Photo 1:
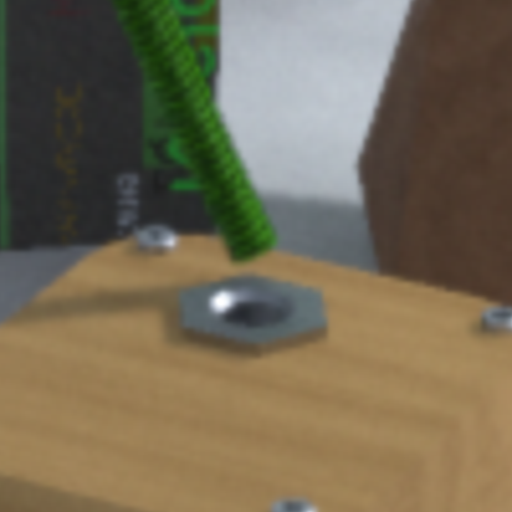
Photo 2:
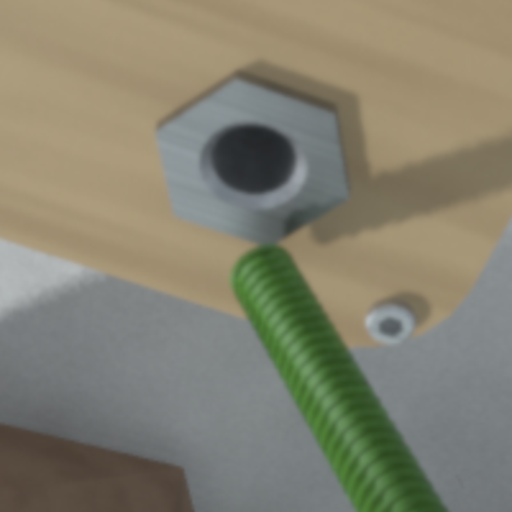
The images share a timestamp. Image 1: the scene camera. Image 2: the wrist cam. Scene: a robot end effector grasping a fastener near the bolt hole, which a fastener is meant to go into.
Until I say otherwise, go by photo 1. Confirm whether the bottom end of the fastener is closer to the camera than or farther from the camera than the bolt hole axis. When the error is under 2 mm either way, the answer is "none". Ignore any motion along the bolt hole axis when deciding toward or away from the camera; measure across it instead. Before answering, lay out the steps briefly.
Photo 1: tip at [254, 250], bolt hole at [252, 308]
Photo 2: tip at [259, 269], bolt hole at [253, 166]
Let g be the gap along the axis, d the offset away from photo 1's camera, and s the offset to the right in photo 1
s ≈ 0.0 mm
In photo 1 it looks 5.9 mm out along the axis: 0.91 g + 0.41 d = 5.9
In photo 2 it looks 8.7 mm out along the axis: 0.6 g + 0.78 d + 0.17 s = 8.7
Solving: g = 2.2 mm, d = 9.4 mm
Answer: farther
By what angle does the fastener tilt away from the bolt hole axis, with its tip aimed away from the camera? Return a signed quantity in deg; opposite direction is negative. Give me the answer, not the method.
-3
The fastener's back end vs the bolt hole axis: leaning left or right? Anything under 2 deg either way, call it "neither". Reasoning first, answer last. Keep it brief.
Tip at [254, 250]
20 mm back along its center line: [177, 82]
If it were straight, that would be at [260, 68]
The difference has a component of 82.2 px left
At about 9.41 px/mm, that's 82.2 / 9.41 = 8.7 mm
Its back end leans asin(8.7 / 20) = 26° that way, so its tip points right
Answer: left
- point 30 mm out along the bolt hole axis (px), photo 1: [261, 29]
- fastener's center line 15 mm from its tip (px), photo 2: [326, 383]
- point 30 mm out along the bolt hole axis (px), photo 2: [213, 422]
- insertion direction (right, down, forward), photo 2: [-0.01, -0.43, 0.90]
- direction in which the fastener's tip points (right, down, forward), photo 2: [-0.44, -0.41, 0.80]
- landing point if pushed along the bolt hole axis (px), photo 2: [262, 252]
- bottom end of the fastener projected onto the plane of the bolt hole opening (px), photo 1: [254, 271]
